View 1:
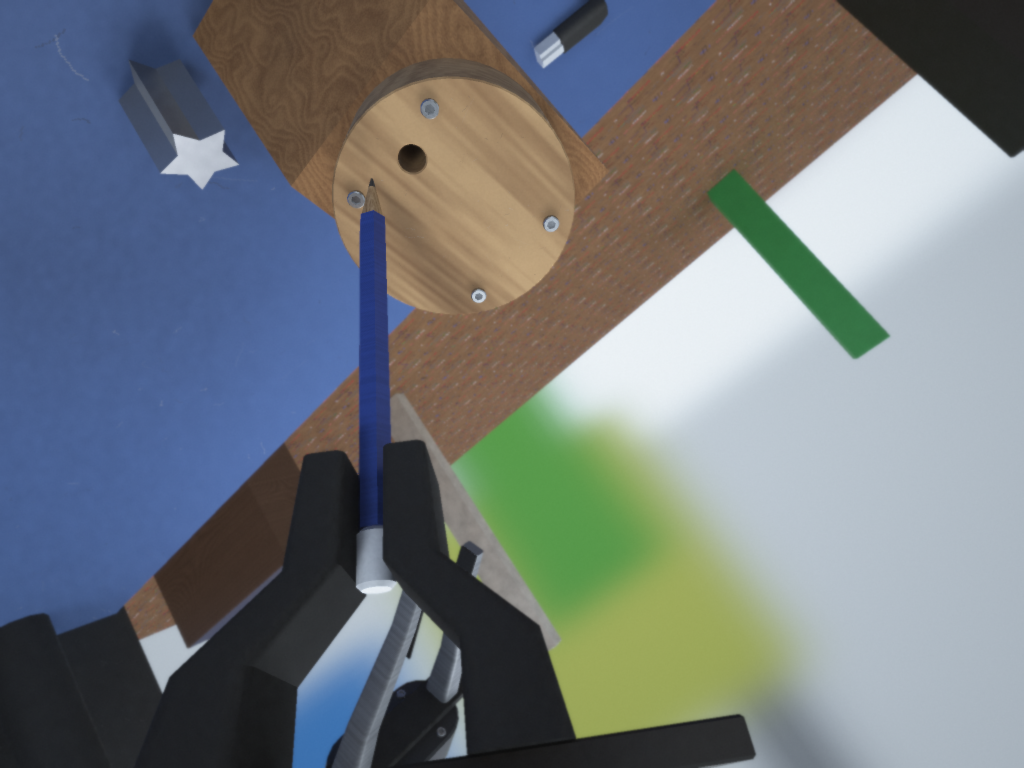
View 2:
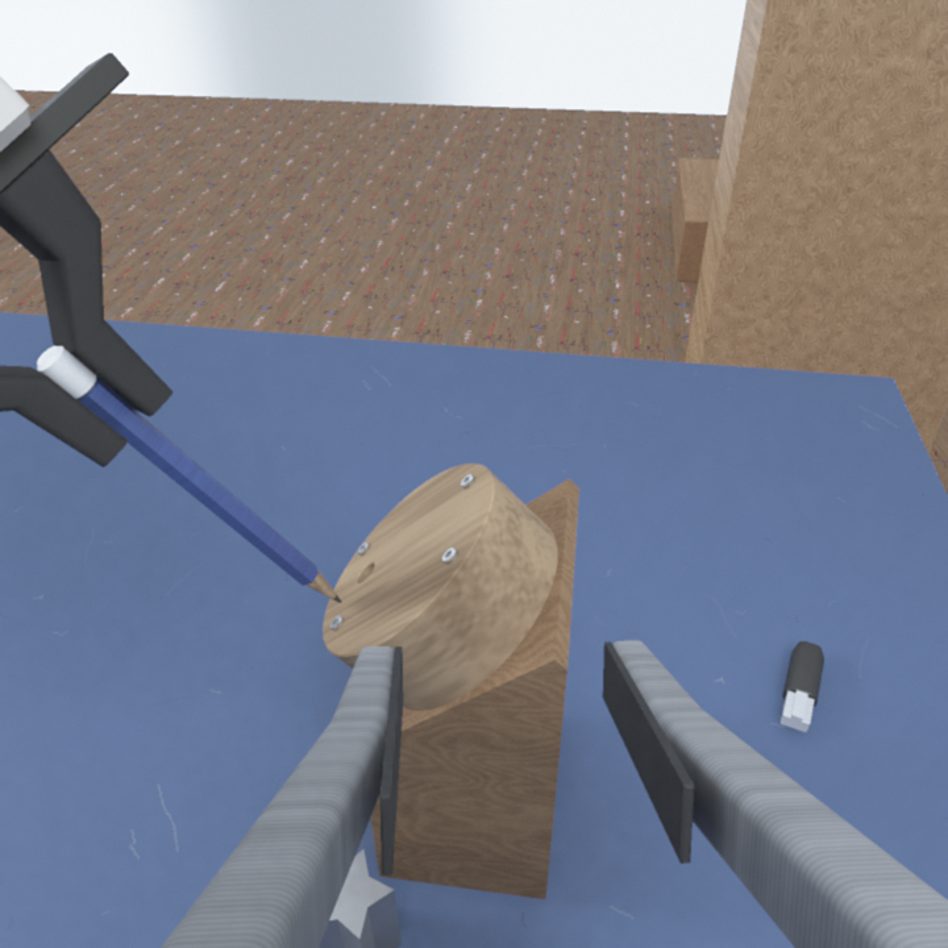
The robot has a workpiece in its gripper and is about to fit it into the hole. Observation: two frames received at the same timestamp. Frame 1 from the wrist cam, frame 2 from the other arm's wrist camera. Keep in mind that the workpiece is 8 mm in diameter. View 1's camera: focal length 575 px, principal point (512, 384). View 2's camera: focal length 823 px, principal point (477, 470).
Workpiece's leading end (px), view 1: (371, 179)
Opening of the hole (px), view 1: (412, 159)
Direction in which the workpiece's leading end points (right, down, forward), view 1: [-0.13, -0.85, 0.51]
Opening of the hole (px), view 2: (365, 572)
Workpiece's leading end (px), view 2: (340, 602)
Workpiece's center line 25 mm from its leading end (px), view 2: (296, 564)
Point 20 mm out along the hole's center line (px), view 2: (322, 537)
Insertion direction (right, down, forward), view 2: [0.67, 0.64, 0.37]
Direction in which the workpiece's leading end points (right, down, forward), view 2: [0.46, 0.59, 0.67]
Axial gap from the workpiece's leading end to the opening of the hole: 0.2 cm
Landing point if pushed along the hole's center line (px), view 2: (345, 605)
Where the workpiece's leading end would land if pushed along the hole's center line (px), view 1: (372, 177)
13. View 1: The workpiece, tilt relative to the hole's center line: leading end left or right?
Left
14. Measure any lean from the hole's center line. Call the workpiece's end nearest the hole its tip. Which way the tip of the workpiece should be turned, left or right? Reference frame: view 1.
It should be turned to the right.
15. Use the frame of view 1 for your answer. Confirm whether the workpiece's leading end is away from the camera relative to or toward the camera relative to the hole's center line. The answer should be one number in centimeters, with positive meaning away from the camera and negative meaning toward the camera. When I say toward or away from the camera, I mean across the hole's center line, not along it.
0.9
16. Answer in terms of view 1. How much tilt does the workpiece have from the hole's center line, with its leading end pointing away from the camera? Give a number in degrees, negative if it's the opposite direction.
-19.5
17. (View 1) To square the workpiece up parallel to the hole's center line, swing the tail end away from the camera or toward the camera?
Toward
